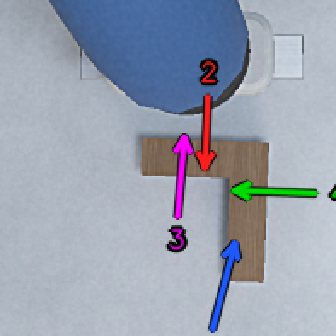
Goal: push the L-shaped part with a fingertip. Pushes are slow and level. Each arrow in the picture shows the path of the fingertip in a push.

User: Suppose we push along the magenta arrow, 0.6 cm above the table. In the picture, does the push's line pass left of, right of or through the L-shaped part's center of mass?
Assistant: Left of it

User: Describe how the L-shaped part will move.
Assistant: It slides, and turns clockwise by about 25° (seen from above).
